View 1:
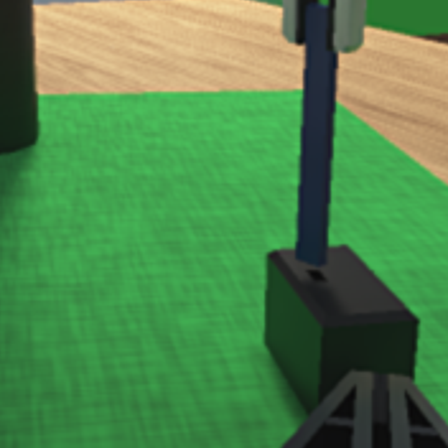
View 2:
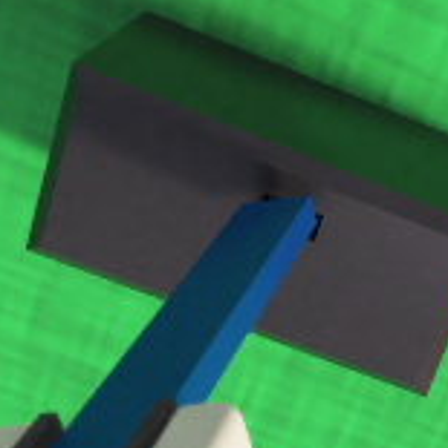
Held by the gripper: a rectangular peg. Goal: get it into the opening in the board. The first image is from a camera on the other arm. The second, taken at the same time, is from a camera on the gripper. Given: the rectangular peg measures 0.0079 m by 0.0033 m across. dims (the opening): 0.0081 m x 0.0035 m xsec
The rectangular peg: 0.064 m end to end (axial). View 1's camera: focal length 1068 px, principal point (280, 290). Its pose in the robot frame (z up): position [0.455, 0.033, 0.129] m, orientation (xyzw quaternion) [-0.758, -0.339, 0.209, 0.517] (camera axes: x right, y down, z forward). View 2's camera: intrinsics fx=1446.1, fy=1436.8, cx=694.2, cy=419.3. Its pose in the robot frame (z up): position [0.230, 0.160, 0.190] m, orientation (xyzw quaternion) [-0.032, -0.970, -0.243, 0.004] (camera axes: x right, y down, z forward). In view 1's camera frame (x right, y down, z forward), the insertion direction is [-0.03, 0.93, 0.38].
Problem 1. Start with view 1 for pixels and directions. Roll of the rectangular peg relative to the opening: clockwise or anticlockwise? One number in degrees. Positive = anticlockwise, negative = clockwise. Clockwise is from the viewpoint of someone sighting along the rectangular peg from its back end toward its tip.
30.8
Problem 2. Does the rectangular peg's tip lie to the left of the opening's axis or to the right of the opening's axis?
left
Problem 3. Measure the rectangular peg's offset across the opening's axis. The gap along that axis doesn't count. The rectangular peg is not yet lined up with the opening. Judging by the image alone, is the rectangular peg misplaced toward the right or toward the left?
Toward the left
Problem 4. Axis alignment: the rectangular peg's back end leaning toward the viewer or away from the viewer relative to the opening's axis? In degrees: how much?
0.4° toward
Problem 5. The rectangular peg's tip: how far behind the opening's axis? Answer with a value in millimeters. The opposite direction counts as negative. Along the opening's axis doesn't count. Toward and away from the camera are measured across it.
-0.9
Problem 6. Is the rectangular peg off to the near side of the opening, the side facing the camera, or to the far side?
near
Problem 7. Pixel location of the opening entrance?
(316, 275)
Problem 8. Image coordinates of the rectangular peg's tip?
(310, 262)
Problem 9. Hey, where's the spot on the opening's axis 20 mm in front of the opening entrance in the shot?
(320, 200)
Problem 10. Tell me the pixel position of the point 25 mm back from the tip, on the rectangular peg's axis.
(315, 167)
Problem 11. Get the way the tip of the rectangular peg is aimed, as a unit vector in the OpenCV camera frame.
[-0.04, 0.92, 0.38]
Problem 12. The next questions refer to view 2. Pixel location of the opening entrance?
(285, 216)
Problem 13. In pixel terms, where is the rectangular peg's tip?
(279, 212)
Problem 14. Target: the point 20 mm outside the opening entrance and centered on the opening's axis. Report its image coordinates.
(242, 281)
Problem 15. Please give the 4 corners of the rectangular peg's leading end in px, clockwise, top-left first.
(242, 202), (310, 194), (317, 222), (249, 230)
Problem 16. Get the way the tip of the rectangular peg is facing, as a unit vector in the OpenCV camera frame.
[-0.02, -0.47, 0.88]
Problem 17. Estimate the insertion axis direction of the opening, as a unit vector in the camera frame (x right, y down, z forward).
[-0.02, -0.47, 0.88]
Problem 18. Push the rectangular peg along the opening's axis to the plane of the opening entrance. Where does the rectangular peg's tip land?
(287, 201)
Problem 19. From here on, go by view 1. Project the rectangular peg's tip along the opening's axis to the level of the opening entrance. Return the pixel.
(310, 276)
